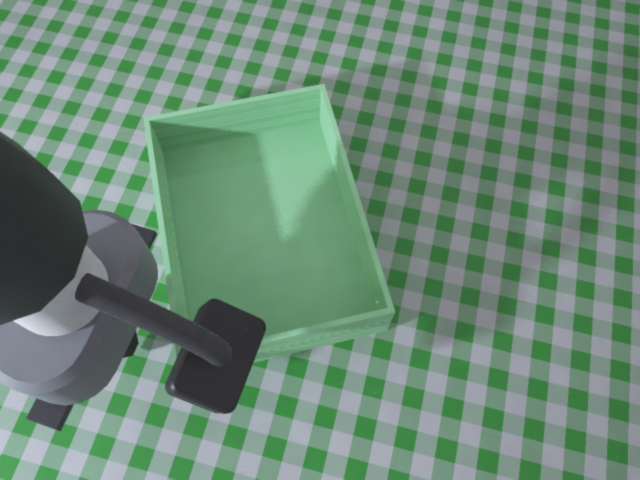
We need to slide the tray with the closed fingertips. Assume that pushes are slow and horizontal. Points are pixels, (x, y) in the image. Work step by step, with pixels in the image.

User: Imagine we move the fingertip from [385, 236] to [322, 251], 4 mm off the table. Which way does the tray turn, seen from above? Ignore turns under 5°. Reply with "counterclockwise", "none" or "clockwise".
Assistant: Center of mass: [263, 226]
Looking along the push, its line passes 27 mm left of the center of mass.
Pushing on the left turns it clockwise.
Answer: clockwise
